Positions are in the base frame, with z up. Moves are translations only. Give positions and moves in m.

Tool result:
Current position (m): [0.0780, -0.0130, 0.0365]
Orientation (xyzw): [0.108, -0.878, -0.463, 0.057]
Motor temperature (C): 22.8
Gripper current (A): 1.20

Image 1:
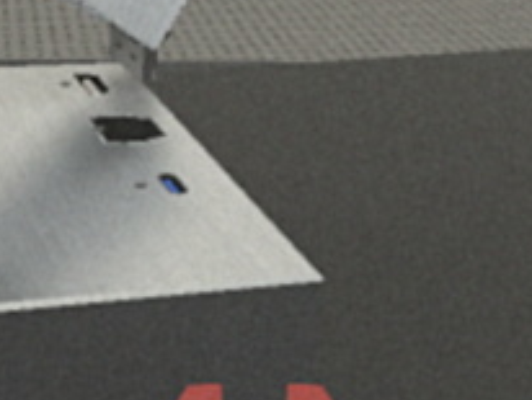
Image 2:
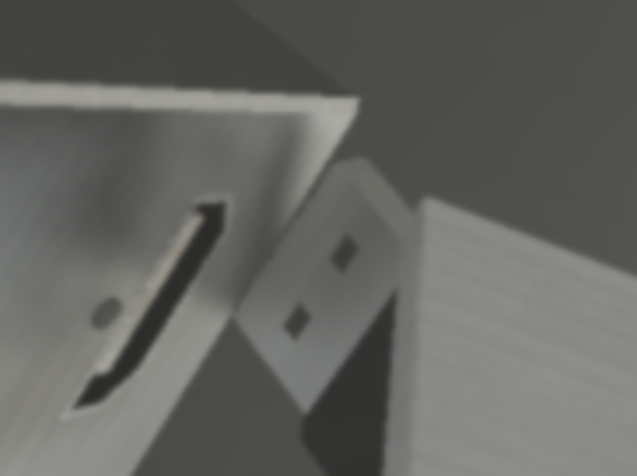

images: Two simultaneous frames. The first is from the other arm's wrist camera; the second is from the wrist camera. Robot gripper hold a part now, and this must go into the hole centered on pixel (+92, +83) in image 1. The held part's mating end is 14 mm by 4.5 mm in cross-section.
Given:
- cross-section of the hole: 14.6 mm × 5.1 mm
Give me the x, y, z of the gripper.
[0.0780, -0.0130, 0.0365]
